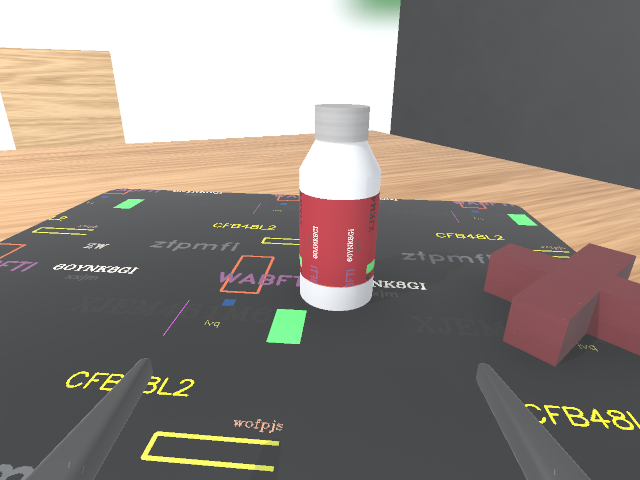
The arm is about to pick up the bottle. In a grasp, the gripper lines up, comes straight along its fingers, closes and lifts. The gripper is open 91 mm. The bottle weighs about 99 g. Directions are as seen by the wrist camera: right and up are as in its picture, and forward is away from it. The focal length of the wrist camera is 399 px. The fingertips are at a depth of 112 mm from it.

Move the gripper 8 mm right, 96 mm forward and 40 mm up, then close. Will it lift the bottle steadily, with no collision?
No.

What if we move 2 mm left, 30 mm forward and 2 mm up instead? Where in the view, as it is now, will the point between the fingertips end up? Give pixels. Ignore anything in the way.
(311, 335)

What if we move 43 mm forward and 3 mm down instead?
(316, 339)
